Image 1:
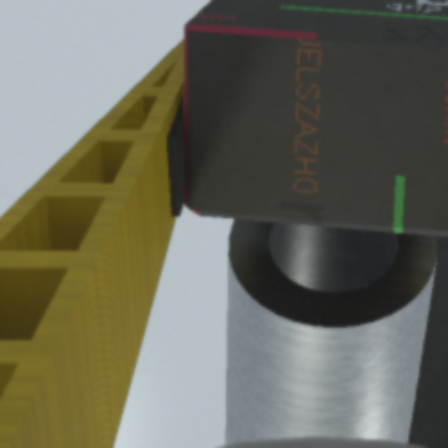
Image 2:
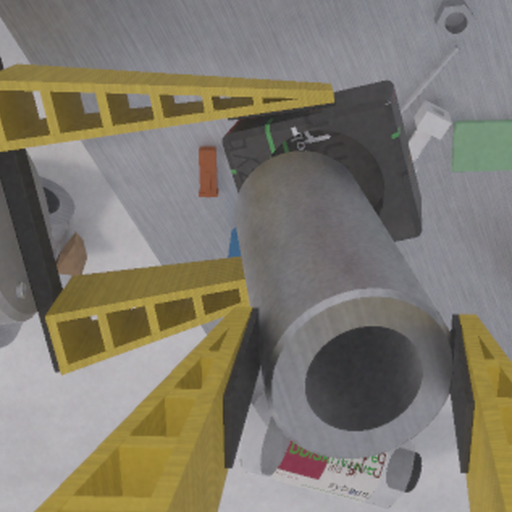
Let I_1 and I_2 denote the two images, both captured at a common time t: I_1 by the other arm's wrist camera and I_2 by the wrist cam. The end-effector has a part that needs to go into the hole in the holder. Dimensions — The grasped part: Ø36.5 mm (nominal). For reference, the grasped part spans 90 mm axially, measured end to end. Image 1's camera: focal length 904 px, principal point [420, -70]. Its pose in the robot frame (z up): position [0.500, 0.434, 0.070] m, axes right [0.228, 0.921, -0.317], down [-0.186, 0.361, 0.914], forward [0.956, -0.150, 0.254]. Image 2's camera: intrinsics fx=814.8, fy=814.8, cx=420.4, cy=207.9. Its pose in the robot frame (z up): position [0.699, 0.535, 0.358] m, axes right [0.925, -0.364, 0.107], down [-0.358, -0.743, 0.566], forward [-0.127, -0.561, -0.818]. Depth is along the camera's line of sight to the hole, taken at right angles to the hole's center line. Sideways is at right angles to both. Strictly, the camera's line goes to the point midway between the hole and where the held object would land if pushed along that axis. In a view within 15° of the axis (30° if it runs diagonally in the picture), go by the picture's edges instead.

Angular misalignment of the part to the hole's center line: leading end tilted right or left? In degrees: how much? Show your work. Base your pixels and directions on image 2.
Leading end at [300, 212]
50 mm back along its center line: [329, 287]
If it were straight, that would be at [270, 287]
The difference has a component of 55.4 px right
At about 4.39 px/mm, that's 55.4 / 4.39 = 12.6 mm
Its back end leans asin(12.6 / 50) = 15° that way, so its leading end points left
Final answer: Left, 15°
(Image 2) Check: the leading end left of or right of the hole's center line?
Left
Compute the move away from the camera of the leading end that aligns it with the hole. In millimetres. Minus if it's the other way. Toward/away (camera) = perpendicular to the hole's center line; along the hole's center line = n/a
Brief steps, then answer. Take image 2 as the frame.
Image 2: leading end at [300, 212], hole at [323, 189]
Image 1: leading end at [334, 240], hole at [348, 157]
Let g be the gap along the axis, d the offset away from image 2's camera, and s the offset to the right in image 2
s ≈ -4.0 mm
In image 2 it looks 8.2 mm out along the axis: 0.34 g + 0.94 d + 0.02 s = 8.2
In image 1 it looks 14.1 mm out along the axis: 0.9 g + 0.2 d - 0.39 s = 14.1
Solving: g = 13.0 mm, d = 4.1 mm
Final answer: -4.1
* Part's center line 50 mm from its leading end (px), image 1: [318, 423]
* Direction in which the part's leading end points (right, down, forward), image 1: [0.11, -0.89, -0.45]
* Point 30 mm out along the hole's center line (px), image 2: [310, 225]
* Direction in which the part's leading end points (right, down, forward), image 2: [-0.27, -0.34, 0.90]
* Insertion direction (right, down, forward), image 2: [0.00, -0.34, 0.94]
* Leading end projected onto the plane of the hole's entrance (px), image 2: [306, 197]
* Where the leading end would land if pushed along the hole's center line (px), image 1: [336, 171]
